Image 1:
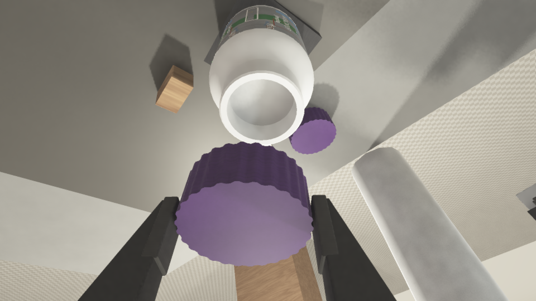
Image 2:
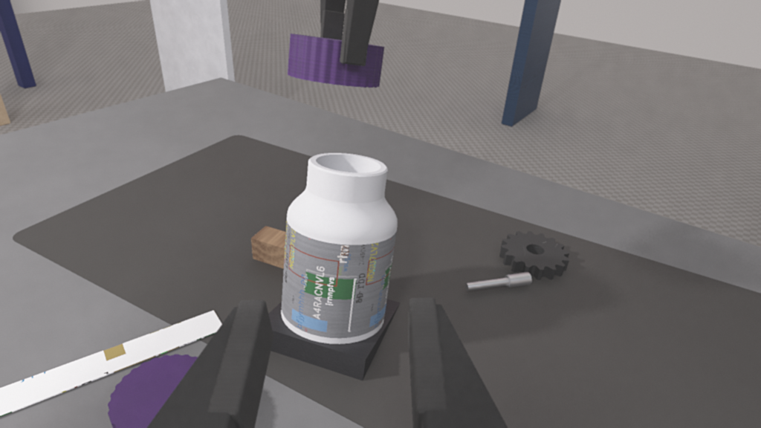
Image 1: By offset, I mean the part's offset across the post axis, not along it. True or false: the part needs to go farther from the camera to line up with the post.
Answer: False
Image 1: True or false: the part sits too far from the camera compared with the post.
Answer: True
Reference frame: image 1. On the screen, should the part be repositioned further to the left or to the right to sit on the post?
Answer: It should be repositioned further to the right.
